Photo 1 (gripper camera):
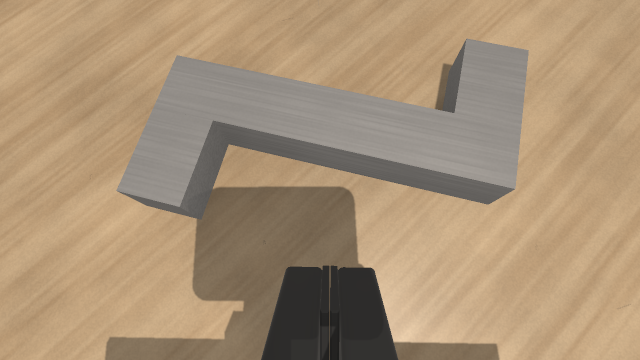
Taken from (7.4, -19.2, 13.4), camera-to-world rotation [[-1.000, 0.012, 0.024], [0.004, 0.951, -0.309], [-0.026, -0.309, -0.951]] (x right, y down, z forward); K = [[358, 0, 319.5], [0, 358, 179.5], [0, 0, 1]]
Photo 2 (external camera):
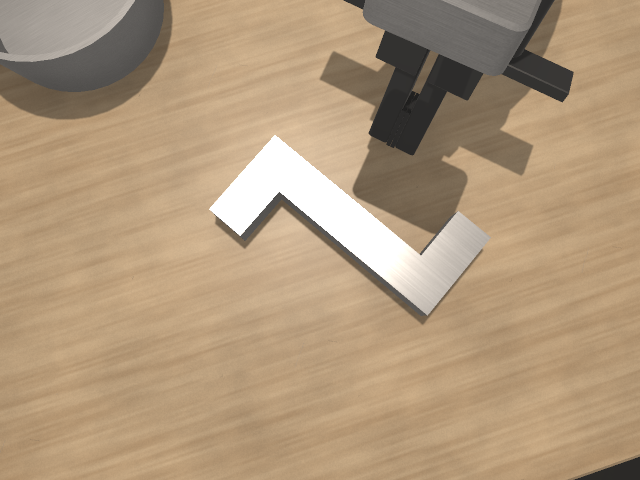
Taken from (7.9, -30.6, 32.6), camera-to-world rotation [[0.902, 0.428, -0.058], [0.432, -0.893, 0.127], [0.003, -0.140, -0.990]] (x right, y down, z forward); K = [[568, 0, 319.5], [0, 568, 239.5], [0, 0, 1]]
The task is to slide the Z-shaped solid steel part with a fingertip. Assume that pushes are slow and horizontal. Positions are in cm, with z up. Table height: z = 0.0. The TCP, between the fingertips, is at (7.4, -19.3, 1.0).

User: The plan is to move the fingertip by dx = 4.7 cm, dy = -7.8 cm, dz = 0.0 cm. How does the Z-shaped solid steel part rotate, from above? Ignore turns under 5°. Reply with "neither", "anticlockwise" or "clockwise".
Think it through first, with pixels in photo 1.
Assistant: The push goes from (329, 293) to (210, 87).
In photo 1, it goes mostly up.
The center of mass is at (332, 130).
The push's line passes left of the center of mass.
Pushing up, left of the center of mass, turns it clockwise.
Answer: clockwise

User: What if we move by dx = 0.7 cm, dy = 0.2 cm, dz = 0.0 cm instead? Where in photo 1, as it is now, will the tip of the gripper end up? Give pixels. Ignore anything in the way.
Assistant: (307, 300)
